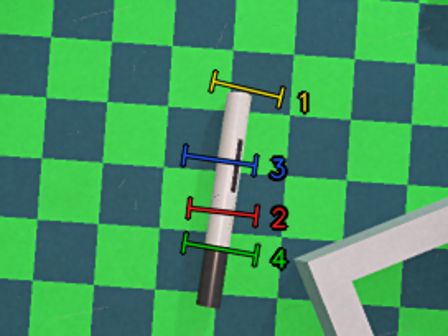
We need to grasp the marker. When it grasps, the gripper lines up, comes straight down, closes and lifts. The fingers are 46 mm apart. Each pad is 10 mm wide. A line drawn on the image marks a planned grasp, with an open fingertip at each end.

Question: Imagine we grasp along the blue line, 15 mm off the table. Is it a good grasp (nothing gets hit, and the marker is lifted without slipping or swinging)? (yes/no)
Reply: no
